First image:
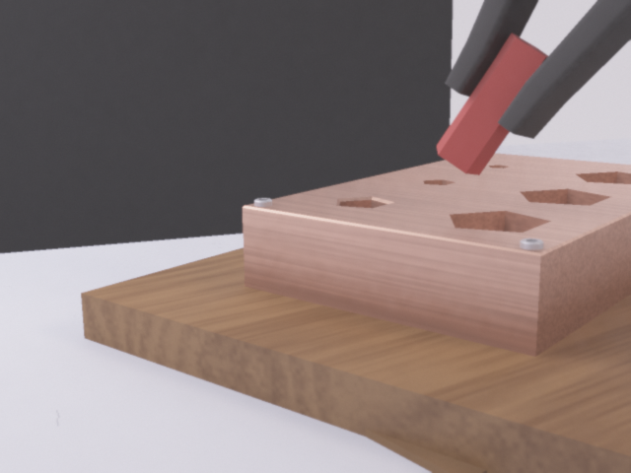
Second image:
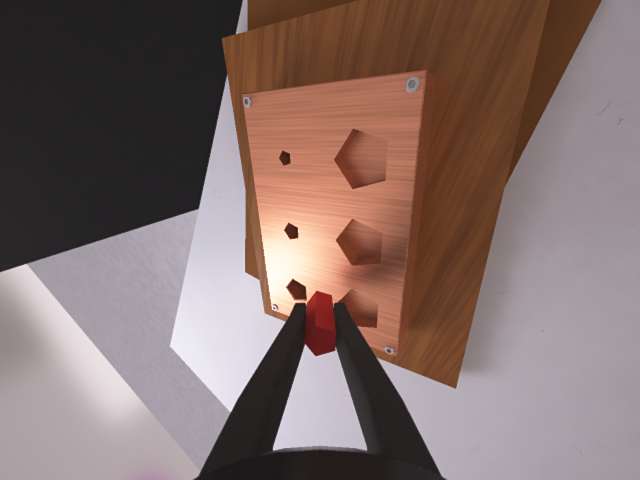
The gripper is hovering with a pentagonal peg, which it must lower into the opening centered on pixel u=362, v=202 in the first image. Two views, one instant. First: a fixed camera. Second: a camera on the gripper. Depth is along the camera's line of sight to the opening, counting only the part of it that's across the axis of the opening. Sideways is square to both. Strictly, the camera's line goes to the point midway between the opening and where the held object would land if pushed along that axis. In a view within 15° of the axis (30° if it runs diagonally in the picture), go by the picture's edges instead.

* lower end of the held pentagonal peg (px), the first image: (456, 161)
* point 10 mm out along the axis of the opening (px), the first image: (362, 175)
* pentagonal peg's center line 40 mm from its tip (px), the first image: (522, 64)
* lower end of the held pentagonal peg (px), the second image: (320, 302)
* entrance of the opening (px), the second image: (296, 290)
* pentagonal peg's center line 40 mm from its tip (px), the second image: (321, 334)
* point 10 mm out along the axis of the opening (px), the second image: (289, 297)
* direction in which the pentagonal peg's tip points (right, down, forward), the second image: [0.00, -0.22, 0.98]
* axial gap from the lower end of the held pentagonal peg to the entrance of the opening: 16.9 mm
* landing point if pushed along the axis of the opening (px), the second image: (331, 290)
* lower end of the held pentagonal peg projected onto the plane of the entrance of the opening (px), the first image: (455, 208)
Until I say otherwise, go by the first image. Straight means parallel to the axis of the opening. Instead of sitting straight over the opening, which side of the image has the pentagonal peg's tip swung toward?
Left
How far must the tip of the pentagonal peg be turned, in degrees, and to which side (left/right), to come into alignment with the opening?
32 degrees, right
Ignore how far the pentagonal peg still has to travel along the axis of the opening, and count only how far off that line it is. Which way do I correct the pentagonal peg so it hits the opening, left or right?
left
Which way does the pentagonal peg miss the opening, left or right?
right
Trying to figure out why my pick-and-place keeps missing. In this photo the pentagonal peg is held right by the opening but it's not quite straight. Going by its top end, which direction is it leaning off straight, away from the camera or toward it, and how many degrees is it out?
Toward the camera, 8°
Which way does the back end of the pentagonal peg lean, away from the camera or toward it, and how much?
Toward the camera, 8 degrees.
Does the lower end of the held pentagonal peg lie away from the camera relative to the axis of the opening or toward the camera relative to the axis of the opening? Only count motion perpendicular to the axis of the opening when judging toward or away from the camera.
toward
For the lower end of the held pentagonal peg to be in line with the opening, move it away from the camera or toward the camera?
away
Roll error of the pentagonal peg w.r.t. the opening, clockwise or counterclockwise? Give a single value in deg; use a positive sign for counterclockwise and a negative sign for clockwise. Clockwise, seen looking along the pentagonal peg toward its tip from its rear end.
1
